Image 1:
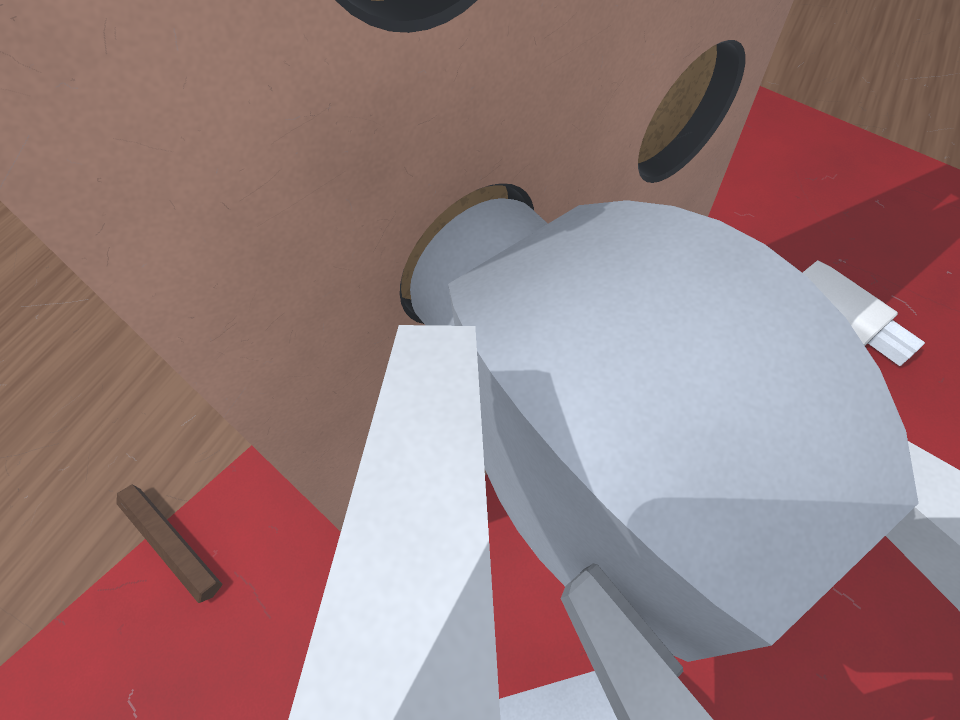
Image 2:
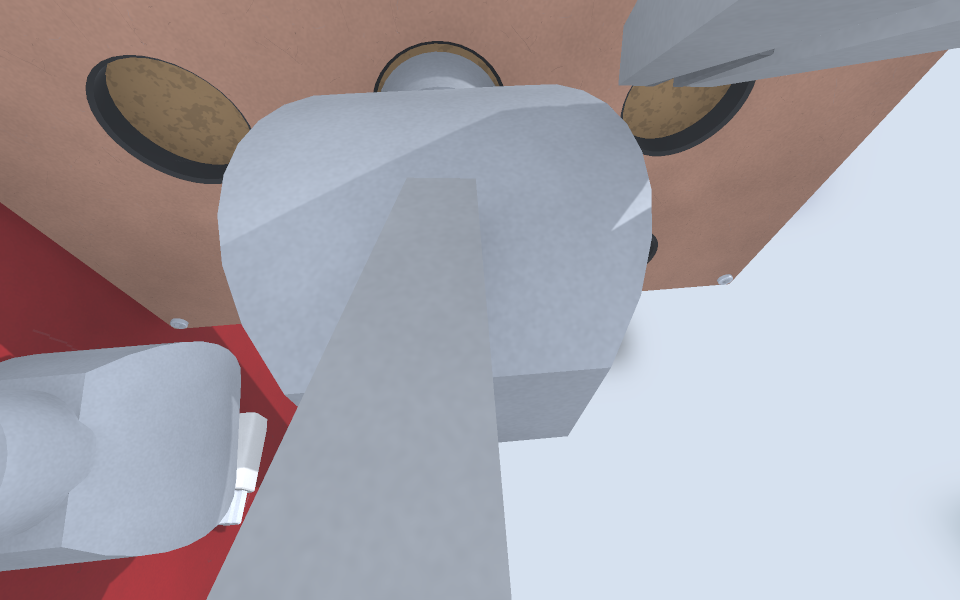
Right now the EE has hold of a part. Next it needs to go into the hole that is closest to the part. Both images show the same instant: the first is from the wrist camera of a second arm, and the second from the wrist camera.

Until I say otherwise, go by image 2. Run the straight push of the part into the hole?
Not yet. Tilt the part's back end 2° away from the viewer, pivoting on its tip. Then push it straight in.
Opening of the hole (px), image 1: [470, 259]
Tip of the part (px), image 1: [472, 261]
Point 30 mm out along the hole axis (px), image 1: [570, 355]
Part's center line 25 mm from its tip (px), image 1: [550, 344]
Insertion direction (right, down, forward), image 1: [-0.62, -0.66, 0.42]
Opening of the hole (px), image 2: [441, 114]
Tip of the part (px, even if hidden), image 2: [441, 116]
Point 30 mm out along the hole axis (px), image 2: [446, 193]
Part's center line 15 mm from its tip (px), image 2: [442, 150]
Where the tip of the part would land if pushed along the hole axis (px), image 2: [440, 114]
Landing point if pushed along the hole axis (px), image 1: [470, 259]
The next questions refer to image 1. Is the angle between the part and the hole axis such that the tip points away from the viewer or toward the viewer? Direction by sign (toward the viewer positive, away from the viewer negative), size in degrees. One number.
0
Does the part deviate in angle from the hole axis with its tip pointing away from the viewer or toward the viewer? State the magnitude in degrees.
0°
